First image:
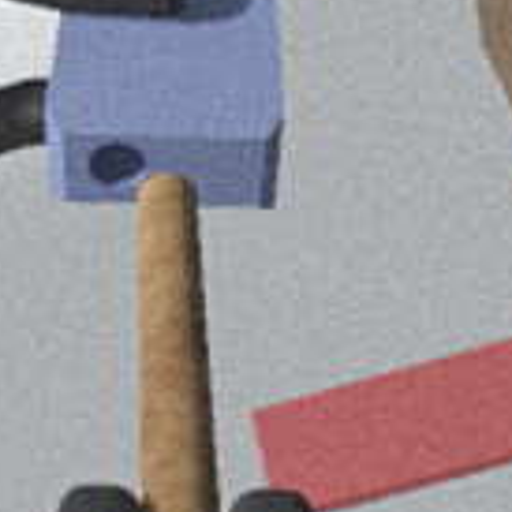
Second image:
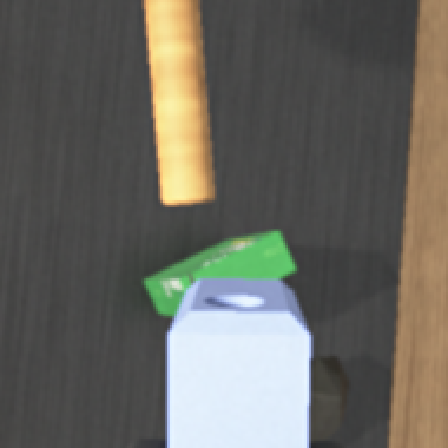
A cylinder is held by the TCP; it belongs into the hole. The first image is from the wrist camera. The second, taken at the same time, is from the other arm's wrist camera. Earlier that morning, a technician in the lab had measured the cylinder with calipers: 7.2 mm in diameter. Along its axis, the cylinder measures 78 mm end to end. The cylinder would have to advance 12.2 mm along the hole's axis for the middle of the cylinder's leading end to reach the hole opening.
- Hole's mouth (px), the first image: (117,165)
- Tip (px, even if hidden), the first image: (167,194)
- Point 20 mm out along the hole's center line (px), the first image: (108,276)
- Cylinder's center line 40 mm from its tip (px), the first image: (178,450)
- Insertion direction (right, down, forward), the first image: [0.04, -0.68, 0.73]
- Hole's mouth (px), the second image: (234,301)
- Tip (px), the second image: (189,203)
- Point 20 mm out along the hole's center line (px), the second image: (236,145)
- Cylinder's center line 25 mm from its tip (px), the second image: (173,17)
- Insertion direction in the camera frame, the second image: [-0.01, 0.99, 0.13]
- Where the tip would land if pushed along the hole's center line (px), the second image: (188,291)
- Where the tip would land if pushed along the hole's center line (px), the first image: (170,129)

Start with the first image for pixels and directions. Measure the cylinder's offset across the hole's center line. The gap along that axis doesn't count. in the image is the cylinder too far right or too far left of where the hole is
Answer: too far right

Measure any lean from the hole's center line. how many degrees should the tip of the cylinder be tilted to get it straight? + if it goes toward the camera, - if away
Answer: +5.5°

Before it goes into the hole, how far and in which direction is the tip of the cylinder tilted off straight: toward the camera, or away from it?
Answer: 5.5° away from the camera

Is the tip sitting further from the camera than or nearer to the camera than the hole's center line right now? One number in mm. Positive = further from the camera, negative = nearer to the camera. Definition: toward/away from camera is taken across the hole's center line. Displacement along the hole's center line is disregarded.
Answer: -6.7

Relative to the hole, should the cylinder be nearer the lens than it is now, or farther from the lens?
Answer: Farther

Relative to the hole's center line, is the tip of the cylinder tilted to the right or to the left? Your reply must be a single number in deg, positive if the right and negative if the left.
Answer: -2.8

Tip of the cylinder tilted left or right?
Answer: Left
